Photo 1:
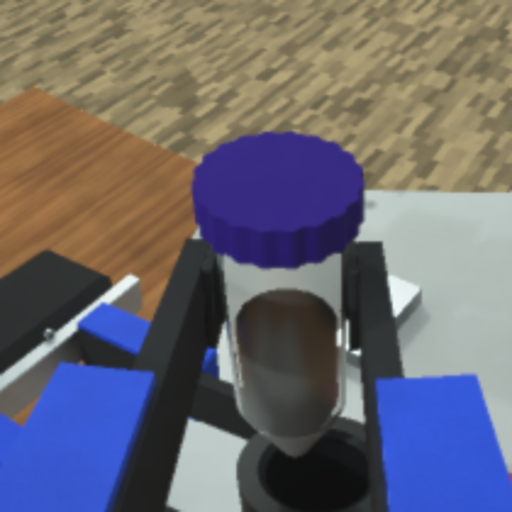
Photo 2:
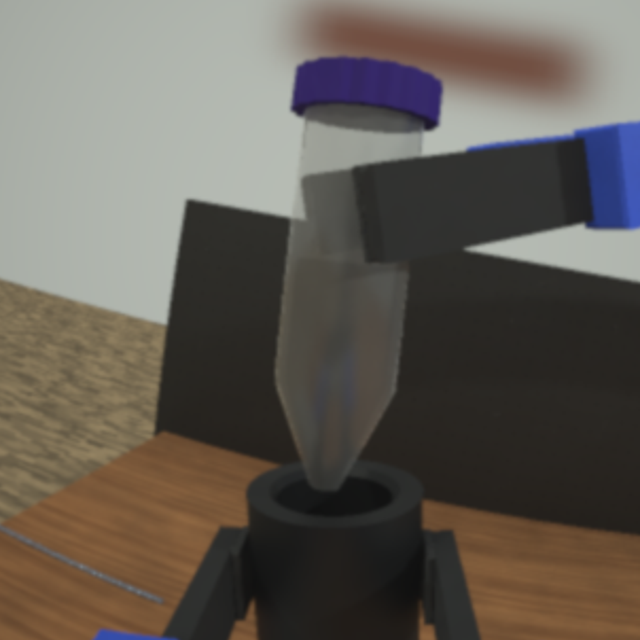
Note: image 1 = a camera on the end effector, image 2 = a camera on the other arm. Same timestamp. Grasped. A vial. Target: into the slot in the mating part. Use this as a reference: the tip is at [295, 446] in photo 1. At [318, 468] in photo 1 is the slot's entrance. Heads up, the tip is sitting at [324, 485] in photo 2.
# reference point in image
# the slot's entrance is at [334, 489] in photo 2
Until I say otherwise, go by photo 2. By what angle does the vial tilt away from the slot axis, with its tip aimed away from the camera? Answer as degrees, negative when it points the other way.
-2
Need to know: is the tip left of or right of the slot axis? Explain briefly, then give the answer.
Tip at [324, 485], slot at [334, 489]
Gap along the axis ≈ 4.2 mm
Pushed straight in, it lands at [324, 501]
Its miss has a component of 10.2 px left
Scale that way ≈ 4.03 px/mm
Offset = 10.2 / 4.03 = 2.5 mm
Final answer: Left
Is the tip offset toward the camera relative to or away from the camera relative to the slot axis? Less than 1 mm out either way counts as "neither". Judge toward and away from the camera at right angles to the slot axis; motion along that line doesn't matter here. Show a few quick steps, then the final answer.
Photo 2: tip at [324, 485], slot at [334, 489]
Photo 1: tip at [295, 446], slot at [318, 468]
Let g be the gap along the axis, d the offset away from photo 2's camera, and s the offset to the right in photo 2
s ≈ -2.5 mm
In photo 2 it looks 0.9 mm out along the axis: 0.92 g + 0.39 d = 0.9
In photo 1 it looks -6.1 mm across the axis (right is positive): 0.93 d - 0.37 s = -6.1
Solving: g = 4.2 mm, d = -7.6 mm
Final answer: Toward
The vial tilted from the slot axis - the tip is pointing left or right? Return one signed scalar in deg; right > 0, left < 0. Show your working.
Tip at [324, 485]
50 mm back along its center line: [346, 281]
If it were straight, that would be at [321, 281]
The difference has a component of 24.7 px right
At about 4.34 px/mm, that's 24.7 / 4.34 = 5.7 mm
Its rear end leans asin(5.7 / 50) = 7° that way, so its tip points left
Final answer: -7
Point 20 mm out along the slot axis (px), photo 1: [316, 423]
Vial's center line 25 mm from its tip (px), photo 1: [291, 396]
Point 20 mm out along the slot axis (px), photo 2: [333, 415]
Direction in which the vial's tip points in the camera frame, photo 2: [-0.11, 0.99, -0.03]
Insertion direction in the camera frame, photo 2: [0.00, 1.00, 0.02]
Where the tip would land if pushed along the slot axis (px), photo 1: [295, 455]
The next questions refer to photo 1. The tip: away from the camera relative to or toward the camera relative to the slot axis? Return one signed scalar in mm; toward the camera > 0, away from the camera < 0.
-5.3
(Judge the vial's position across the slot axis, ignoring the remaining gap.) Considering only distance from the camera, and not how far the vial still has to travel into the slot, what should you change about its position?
Move it closer to the camera
